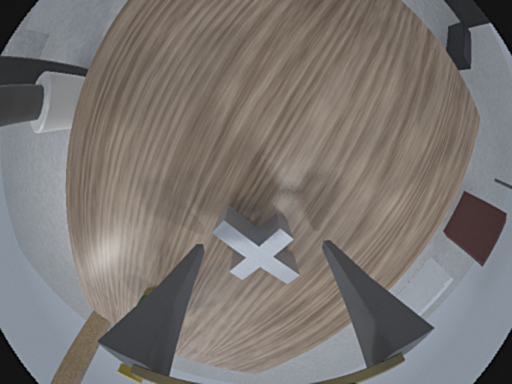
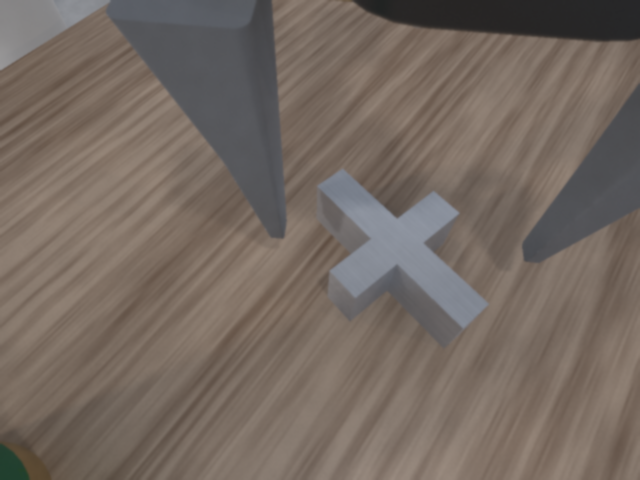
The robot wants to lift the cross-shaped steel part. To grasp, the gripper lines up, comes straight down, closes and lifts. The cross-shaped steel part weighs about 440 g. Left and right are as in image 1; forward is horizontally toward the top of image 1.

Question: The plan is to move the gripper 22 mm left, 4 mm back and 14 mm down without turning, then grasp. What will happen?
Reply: It's held firmly, and lifts cleanly.
